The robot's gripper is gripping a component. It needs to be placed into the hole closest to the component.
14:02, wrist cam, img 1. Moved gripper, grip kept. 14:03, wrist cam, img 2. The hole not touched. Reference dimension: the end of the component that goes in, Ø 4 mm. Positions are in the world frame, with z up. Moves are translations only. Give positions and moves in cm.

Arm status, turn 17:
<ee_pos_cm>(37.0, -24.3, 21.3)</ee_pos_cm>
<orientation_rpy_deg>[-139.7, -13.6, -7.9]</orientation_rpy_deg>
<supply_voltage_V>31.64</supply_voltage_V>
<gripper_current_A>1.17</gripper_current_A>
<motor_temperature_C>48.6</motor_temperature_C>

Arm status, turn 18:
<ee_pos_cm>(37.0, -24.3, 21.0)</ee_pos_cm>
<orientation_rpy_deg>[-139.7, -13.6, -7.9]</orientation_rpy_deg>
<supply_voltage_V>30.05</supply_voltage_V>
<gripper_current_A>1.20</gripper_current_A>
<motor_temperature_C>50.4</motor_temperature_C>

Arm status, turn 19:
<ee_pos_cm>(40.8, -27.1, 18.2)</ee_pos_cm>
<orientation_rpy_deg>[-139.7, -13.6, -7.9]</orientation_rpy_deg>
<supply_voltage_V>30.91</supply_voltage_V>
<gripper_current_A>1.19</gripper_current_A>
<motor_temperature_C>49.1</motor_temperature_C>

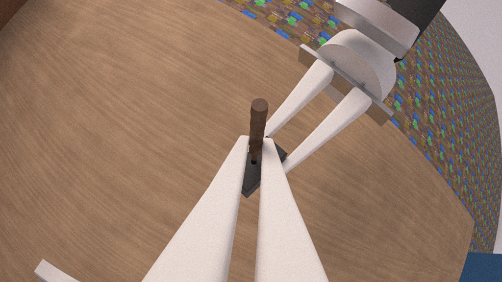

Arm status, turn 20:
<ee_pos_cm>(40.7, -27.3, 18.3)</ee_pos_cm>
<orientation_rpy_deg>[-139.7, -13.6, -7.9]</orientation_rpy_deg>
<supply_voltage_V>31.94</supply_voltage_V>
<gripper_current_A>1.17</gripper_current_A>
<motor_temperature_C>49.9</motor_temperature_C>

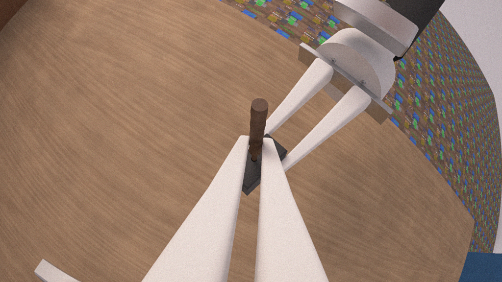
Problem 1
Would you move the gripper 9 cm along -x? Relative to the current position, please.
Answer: (-9.0, 0.0, 0.0)
